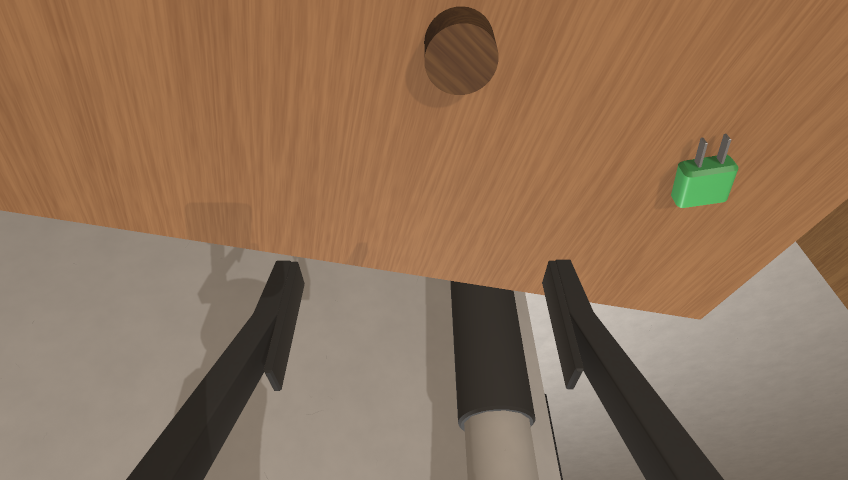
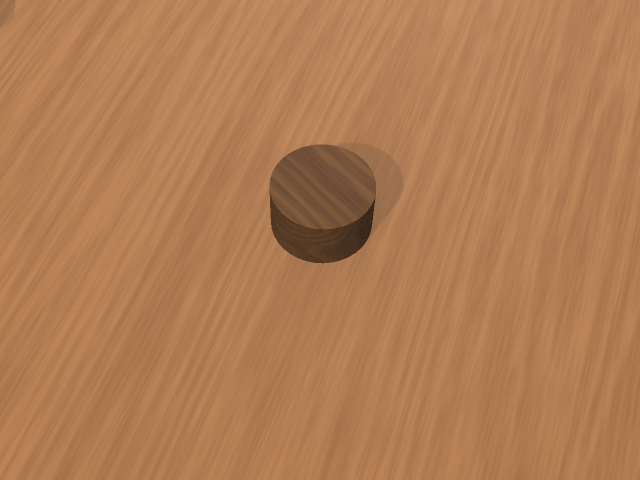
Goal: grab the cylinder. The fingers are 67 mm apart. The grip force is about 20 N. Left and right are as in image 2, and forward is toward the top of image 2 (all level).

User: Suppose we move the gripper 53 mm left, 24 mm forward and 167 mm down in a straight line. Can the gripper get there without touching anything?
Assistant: No.
